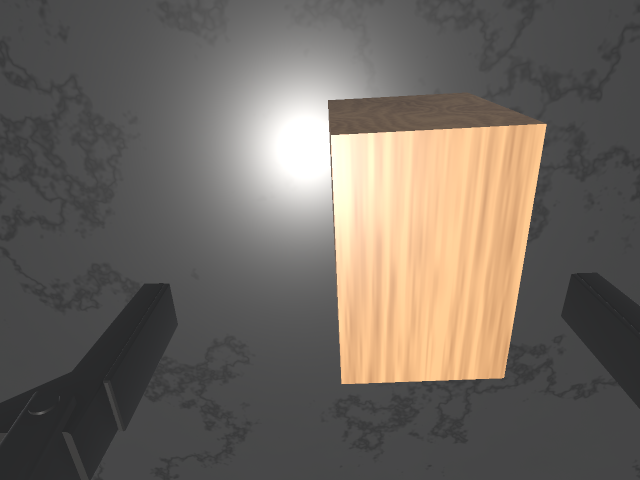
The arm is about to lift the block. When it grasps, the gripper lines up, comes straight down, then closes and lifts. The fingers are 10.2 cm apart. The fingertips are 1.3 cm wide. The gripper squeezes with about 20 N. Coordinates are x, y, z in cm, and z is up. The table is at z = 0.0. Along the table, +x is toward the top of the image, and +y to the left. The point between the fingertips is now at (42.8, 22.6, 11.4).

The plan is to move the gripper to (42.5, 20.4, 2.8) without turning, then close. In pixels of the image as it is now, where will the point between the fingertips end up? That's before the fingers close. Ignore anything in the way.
(398, 200)

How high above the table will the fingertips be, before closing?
2.8 cm

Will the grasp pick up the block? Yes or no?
Yes

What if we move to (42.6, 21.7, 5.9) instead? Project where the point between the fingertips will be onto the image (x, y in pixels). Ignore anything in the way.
(377, 224)

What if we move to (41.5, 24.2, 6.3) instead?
(312, 254)

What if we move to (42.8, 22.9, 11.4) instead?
(355, 298)

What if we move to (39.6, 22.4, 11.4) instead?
(368, 391)
